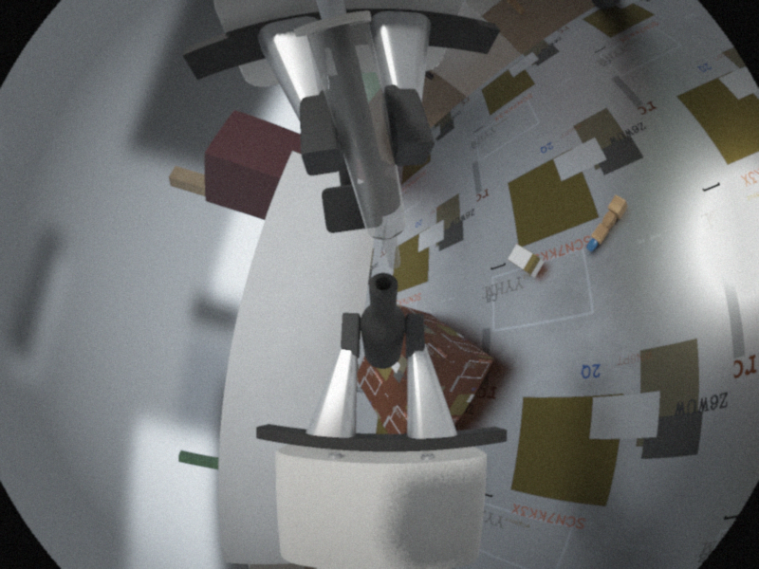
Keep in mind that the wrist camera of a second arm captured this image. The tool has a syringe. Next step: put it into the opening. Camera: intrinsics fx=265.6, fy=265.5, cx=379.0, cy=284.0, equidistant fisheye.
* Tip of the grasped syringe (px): (394, 263)
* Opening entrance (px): (383, 283)
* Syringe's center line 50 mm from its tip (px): (363, 128)
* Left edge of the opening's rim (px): (374, 283)
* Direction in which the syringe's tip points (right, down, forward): [0.18, 0.56, 0.81]
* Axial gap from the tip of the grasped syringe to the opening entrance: 7.5 mm
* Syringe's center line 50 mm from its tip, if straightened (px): (401, 123)
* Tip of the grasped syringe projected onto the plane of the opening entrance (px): (393, 276)
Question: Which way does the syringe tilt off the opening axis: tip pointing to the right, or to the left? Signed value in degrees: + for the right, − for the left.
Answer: 10
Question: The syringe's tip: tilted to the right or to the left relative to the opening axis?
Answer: Right
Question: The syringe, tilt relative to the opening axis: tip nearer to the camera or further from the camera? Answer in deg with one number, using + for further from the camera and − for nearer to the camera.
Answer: 2
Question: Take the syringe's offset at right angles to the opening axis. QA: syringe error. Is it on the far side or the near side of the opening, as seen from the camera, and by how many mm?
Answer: Far side, 3.4 mm
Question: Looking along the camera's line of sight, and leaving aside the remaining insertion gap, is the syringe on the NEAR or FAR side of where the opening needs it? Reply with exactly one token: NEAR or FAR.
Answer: FAR
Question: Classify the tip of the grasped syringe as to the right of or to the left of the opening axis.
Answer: Right
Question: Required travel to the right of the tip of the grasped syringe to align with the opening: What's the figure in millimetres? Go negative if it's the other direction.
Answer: -3.7
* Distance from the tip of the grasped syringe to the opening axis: 5.0 mm
